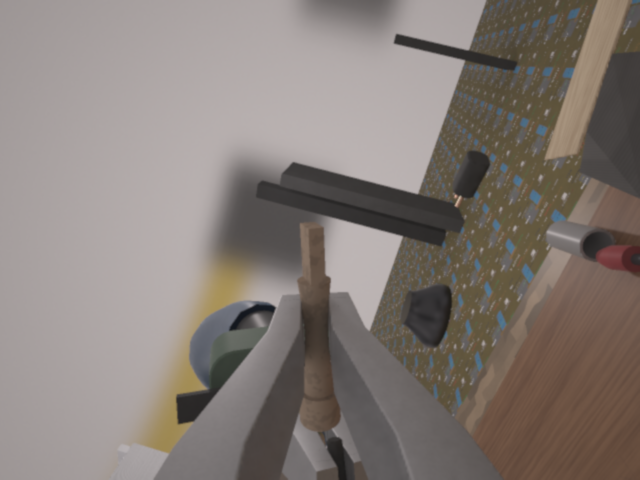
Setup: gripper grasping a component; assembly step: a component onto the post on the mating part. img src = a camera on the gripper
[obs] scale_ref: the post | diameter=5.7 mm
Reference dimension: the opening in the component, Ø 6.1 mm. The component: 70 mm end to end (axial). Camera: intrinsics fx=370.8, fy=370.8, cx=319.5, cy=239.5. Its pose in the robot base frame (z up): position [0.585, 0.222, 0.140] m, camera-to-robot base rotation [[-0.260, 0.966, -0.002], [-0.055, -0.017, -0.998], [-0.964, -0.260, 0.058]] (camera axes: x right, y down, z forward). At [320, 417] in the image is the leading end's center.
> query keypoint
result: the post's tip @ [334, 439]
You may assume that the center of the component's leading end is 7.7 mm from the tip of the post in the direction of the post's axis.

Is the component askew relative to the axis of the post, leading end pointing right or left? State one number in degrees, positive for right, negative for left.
-3

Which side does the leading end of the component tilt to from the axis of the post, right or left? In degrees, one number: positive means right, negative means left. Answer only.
-3

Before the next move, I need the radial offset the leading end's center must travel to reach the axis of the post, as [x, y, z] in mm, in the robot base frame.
[-1.5, -0.2, -3.8]

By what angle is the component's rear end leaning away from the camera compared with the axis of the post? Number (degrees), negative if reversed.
-23

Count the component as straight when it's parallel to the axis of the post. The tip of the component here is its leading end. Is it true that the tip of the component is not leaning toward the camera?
Yes

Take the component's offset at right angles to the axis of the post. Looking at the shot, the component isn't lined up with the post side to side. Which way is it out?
Left

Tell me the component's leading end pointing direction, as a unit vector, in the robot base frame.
[0.93, -0.25, -0.28]

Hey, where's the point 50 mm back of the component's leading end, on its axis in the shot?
[314, 285]

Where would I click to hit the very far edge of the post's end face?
[333, 436]

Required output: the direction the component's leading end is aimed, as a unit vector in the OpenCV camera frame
[0.04, 0.97, 0.24]

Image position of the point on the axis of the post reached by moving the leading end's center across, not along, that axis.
[331, 416]

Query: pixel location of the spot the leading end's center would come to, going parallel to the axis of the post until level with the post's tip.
[322, 440]
